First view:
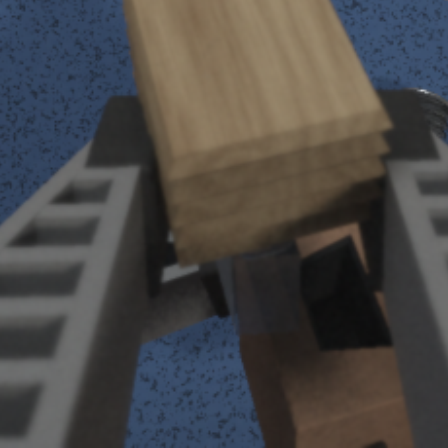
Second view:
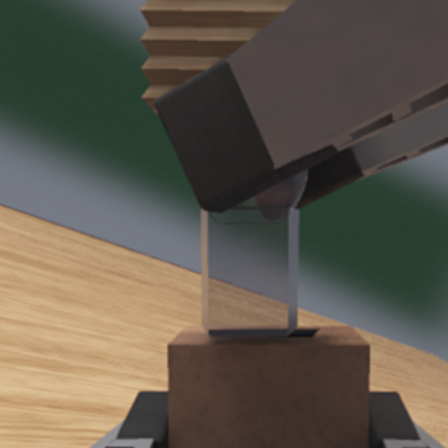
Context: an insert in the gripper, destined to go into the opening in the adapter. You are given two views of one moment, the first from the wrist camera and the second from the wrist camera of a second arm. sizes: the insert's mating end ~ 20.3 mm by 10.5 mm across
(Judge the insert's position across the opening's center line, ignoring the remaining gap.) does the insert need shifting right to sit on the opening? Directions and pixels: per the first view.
yes
